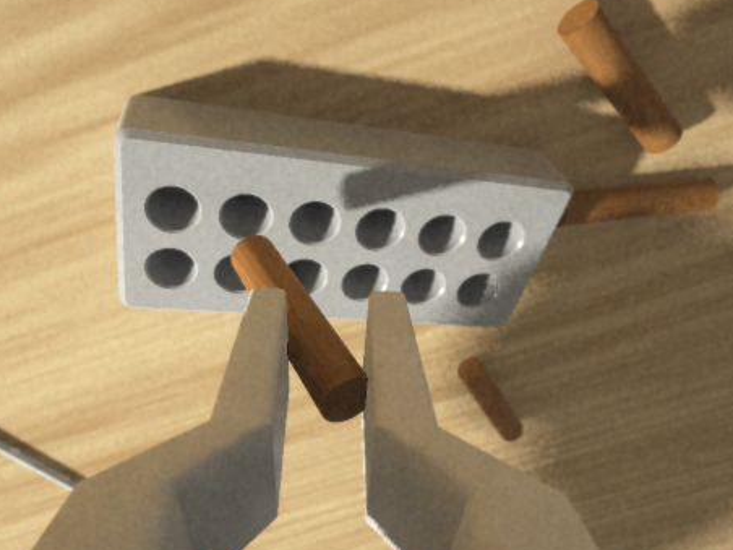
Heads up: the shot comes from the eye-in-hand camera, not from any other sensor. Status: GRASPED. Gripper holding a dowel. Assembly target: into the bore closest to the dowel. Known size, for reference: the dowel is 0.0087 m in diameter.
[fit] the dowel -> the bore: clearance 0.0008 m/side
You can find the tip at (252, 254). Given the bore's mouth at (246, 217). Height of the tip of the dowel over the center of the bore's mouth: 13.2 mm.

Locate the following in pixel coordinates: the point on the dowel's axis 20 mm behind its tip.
(292, 315)

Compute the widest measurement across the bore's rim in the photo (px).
50

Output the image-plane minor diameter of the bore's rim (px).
43

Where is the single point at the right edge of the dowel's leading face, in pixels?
(274, 249)

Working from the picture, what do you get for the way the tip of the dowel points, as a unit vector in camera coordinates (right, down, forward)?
[-0.42, -0.58, 0.69]

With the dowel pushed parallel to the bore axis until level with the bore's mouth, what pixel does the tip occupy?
(250, 218)

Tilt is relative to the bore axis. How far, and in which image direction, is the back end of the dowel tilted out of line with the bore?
17° to the right

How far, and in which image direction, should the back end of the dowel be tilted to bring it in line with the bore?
17° to the left

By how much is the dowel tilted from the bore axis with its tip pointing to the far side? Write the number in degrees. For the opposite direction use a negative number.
1
